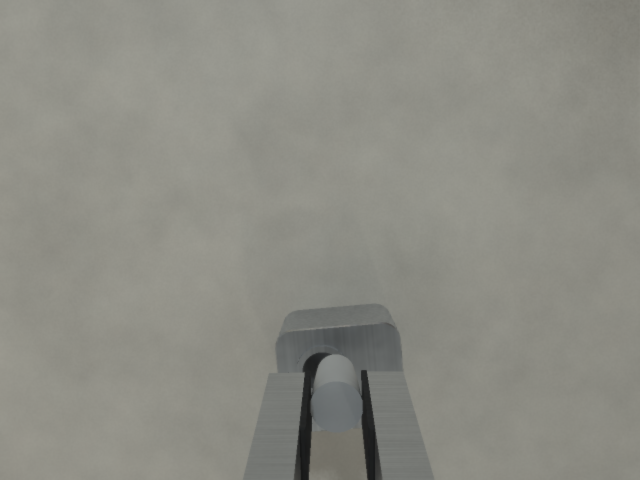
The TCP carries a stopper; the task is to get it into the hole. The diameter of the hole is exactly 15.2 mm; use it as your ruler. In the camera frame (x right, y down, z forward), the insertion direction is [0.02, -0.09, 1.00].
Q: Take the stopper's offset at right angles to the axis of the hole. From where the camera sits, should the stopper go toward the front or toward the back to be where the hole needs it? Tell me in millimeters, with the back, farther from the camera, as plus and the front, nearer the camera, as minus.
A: +5 mm
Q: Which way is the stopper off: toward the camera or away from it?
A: Toward the camera, 5 mm.
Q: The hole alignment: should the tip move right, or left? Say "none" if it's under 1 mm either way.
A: left
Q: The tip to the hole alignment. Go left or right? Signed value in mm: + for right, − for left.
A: -5
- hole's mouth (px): (322,371)
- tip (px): (335,372)
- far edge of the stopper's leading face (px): (335,390)
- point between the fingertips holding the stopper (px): (336,396)
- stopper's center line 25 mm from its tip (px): (336,404)
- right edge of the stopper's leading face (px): (354,373)
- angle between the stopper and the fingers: 7.7°
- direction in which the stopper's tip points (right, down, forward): [0.02, -0.09, 1.00]
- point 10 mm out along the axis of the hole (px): (321,382)
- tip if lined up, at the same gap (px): (321,386)
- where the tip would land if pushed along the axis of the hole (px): (335,358)
